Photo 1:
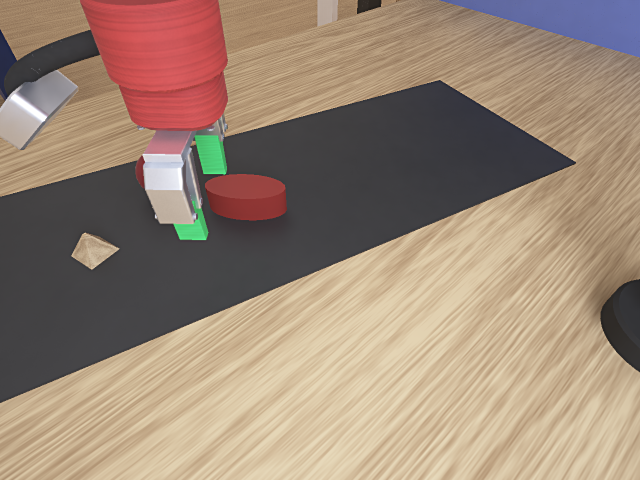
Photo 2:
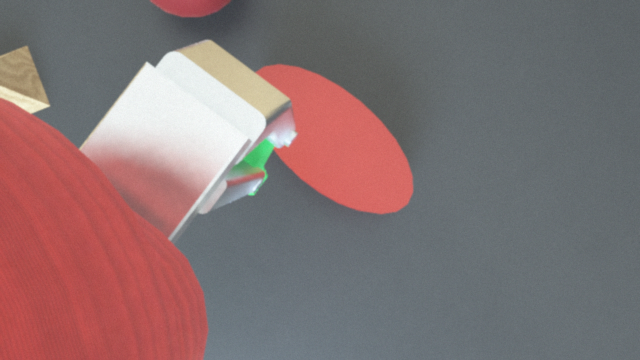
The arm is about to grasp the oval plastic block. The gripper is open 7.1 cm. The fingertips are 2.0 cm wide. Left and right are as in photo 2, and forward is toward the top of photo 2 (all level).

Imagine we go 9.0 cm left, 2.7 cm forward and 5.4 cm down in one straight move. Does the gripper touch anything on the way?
No
